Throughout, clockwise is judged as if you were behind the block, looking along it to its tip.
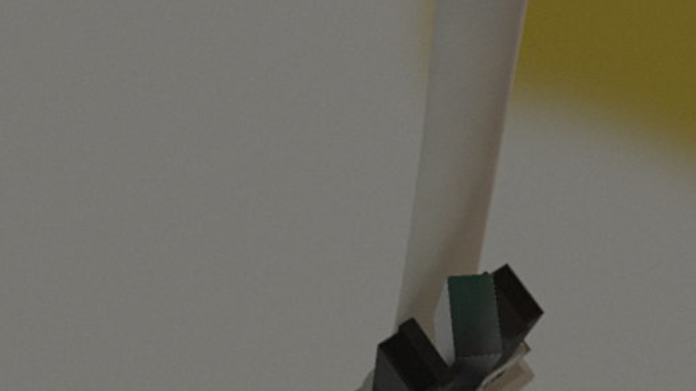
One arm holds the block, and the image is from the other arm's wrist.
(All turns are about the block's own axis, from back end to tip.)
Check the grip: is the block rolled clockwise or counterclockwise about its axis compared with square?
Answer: counterclockwise

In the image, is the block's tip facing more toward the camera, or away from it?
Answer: toward
